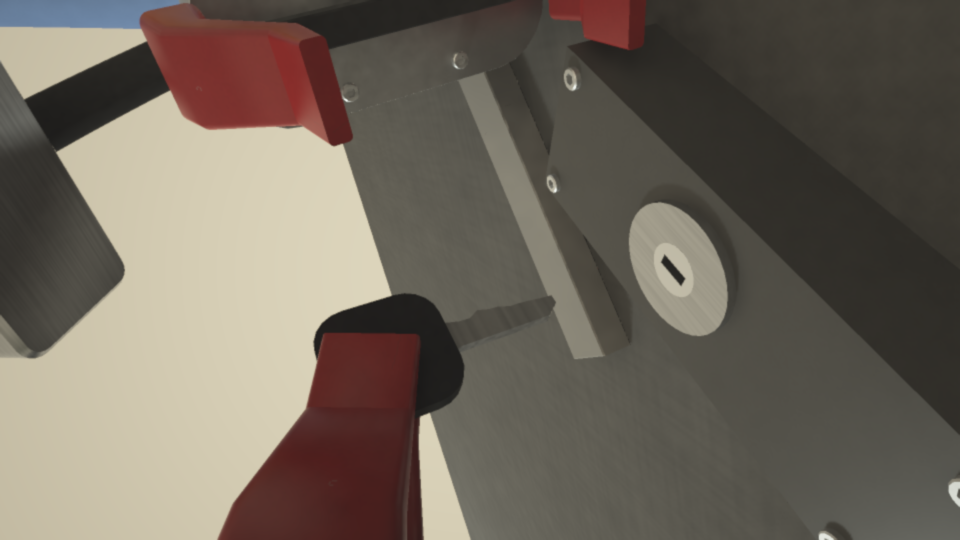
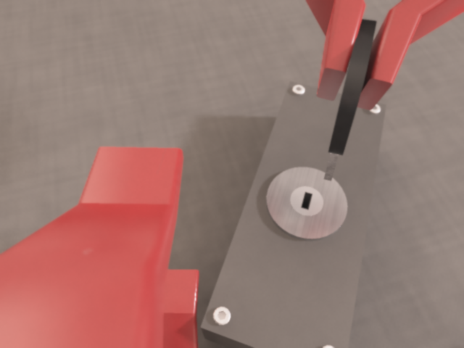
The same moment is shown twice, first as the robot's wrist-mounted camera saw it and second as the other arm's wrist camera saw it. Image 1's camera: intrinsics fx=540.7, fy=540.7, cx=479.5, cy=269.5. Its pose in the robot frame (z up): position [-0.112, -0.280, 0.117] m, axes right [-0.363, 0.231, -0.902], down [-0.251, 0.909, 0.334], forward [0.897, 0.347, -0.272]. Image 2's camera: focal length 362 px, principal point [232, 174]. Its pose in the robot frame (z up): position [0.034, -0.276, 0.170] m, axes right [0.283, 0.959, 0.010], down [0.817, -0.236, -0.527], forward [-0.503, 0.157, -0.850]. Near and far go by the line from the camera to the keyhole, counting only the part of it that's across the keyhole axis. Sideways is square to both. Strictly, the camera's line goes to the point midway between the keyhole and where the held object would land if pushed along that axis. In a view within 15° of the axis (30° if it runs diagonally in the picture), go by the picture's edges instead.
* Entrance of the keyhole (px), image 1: [672, 270]
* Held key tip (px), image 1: [552, 301]
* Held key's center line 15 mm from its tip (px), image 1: [491, 322]
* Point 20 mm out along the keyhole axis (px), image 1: [597, 301]
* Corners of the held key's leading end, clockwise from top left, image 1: [551, 295], [556, 302], [553, 308], [549, 301]
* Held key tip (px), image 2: [328, 177]
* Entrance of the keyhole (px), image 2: [306, 200]
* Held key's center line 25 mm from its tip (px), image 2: [341, 125]
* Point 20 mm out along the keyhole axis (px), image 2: [317, 173]
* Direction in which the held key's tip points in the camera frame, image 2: [0.08, 0.55, 0.83]
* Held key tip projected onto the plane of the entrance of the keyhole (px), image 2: [311, 214]
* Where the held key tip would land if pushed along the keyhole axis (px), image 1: [654, 260]

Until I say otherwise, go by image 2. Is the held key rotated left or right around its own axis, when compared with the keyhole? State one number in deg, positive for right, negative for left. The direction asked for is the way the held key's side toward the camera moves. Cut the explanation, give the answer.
0

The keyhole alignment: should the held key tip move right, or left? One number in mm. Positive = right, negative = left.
-3.6

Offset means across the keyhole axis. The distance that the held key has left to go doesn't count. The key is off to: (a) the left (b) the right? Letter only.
b

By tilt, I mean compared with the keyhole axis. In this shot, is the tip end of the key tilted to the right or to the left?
It's tilted to the right.

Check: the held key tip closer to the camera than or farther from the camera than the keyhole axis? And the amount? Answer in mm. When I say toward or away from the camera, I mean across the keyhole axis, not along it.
5.0 mm closer

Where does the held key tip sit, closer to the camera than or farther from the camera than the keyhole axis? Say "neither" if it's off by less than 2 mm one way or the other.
Closer

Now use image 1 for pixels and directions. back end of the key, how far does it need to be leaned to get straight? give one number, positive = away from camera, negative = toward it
+5°

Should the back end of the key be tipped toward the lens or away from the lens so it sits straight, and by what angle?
Away from the lens, 5°
